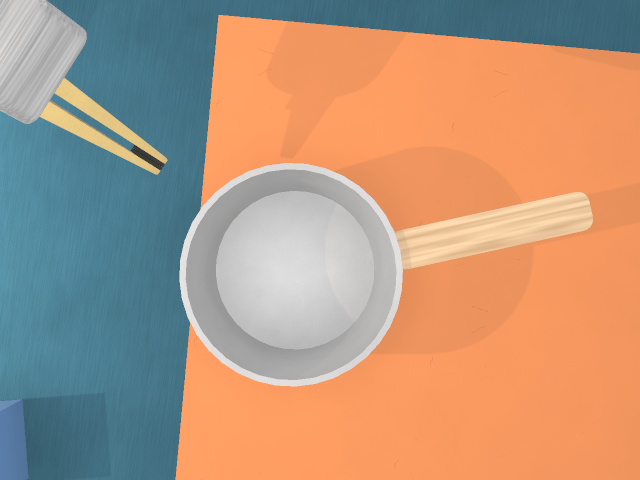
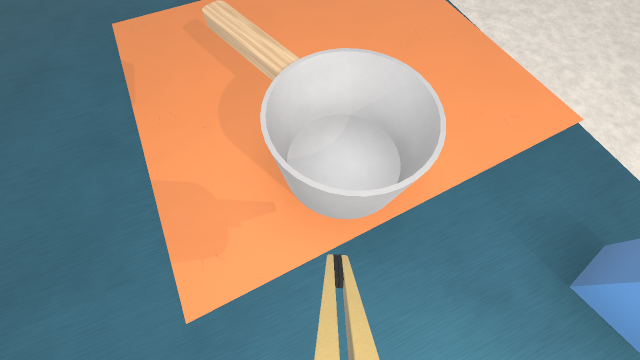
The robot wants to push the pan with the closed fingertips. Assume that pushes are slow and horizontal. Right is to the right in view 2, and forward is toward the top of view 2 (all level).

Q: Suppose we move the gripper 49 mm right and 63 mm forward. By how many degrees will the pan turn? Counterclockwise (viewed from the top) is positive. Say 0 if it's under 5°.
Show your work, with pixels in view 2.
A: The push goes from (337, 258) to (410, 157).
In view 2, it goes mostly up.
The center of mass is at (340, 139). Projected to the push's height, it's at (344, 112).
The push's line passes right of the center of mass.
Pushing up, right of the center of mass, turns it counterclockwise.
Answer: 23

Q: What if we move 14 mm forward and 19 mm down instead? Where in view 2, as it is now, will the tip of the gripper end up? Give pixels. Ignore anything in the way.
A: (334, 240)

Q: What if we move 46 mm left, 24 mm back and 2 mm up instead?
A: (245, 309)

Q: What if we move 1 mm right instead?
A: (339, 258)

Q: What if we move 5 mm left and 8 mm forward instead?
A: (328, 243)

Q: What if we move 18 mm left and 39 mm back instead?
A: (302, 344)

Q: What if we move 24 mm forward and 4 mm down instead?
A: (335, 218)

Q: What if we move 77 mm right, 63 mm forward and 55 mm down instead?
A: (421, 191)
